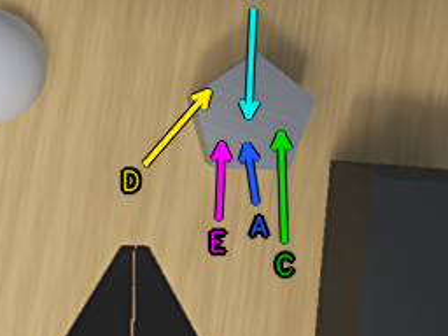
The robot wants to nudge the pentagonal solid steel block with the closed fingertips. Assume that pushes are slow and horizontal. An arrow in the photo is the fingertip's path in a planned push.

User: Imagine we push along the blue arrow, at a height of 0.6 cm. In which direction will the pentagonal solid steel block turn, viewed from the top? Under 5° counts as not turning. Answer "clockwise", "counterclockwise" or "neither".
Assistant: neither
